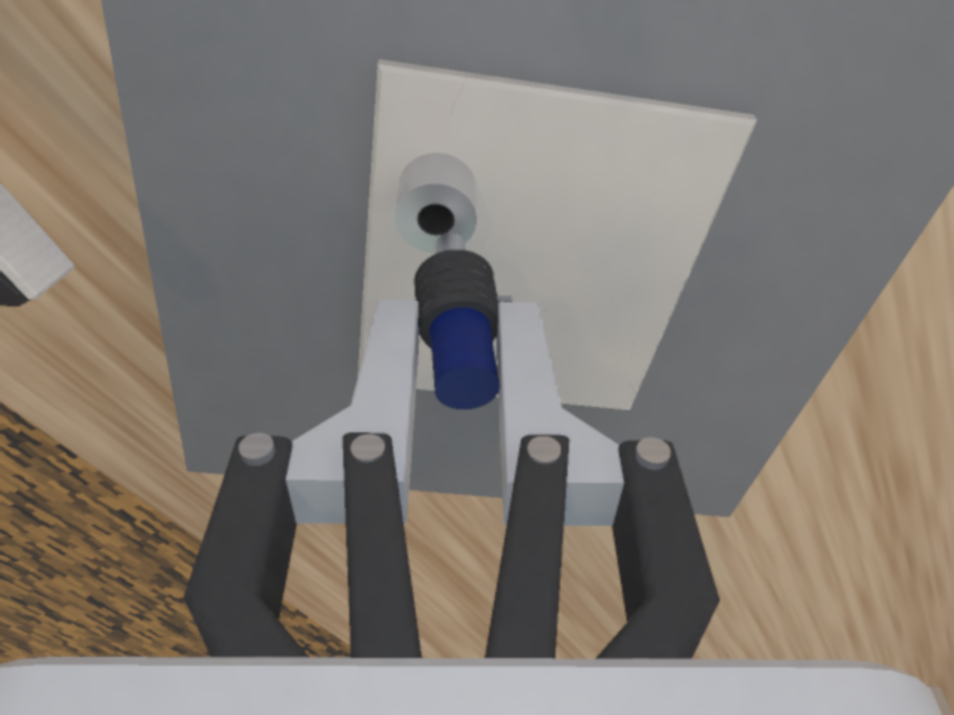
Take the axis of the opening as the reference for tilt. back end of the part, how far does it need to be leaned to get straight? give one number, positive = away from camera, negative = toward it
-3°
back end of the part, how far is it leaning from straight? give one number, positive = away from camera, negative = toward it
+3°
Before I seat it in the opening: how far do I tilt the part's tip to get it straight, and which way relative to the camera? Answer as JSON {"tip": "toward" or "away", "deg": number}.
{"tip": "away", "deg": 3}
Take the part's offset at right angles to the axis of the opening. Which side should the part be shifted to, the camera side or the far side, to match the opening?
The camera side, 3.4 mm.
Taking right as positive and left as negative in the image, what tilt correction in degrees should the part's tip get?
6°
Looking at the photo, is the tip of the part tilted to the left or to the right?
To the left.
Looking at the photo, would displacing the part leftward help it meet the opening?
Yes
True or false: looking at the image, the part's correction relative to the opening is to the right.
False
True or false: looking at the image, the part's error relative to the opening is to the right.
True
